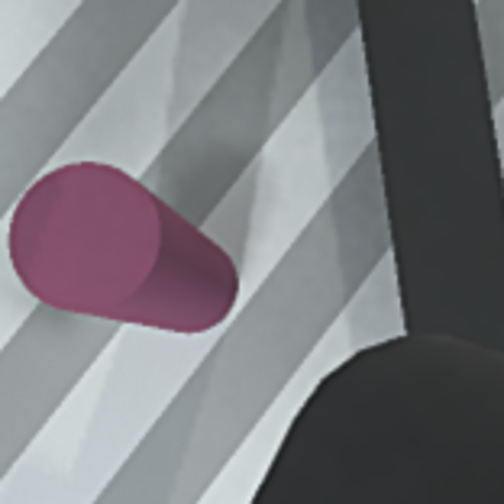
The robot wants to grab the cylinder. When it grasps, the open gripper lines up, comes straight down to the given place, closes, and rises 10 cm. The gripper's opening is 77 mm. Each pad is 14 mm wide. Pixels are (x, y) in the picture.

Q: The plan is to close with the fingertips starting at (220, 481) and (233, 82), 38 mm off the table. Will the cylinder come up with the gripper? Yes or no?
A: No
